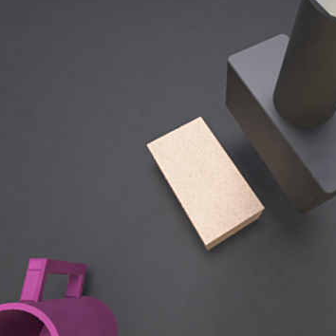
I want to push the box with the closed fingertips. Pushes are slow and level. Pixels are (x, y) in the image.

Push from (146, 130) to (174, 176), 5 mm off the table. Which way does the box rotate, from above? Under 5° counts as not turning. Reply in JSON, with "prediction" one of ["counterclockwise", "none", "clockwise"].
{"prediction": "counterclockwise"}
